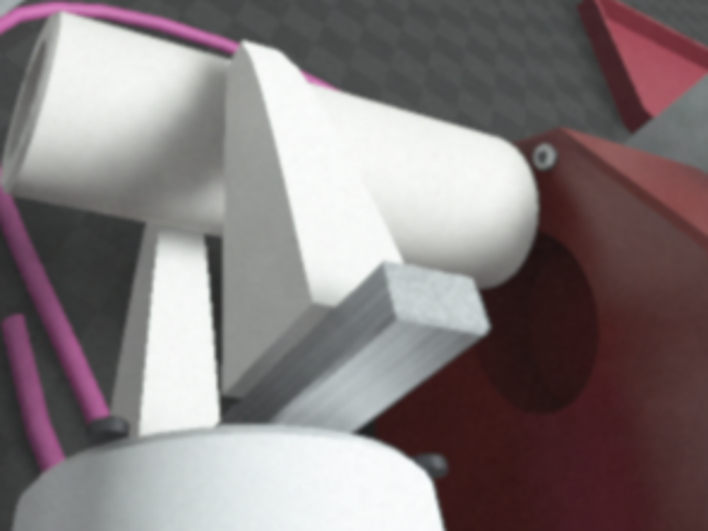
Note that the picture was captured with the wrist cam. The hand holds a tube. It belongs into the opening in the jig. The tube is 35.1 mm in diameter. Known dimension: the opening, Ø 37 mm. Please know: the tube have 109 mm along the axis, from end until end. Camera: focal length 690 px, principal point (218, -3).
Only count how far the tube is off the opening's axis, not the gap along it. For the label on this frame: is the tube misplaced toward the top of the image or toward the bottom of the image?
Top
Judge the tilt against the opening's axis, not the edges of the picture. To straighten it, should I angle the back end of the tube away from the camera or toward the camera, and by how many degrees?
Away from the camera, 1.7 degrees
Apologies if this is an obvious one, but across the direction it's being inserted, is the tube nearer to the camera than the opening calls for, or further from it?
further
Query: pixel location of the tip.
(478, 209)
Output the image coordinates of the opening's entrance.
(527, 316)
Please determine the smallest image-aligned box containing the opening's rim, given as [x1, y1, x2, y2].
[469, 229, 599, 414]
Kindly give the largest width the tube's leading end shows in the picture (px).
151 px
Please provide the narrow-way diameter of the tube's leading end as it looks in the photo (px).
106 px
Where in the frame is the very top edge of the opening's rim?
(533, 229)
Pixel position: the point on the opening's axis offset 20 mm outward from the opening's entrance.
(452, 302)
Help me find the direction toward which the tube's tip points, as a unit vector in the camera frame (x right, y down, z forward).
[0.90, 0.29, 0.32]
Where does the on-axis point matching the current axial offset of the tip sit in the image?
(506, 312)
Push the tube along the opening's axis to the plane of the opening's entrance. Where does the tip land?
(497, 213)
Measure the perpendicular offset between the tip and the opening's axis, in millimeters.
23.7 mm
